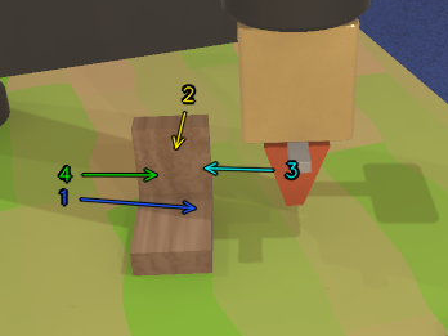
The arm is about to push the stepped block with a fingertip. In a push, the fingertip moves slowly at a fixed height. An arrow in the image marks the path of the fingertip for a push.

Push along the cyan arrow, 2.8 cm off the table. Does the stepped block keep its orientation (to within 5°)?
No
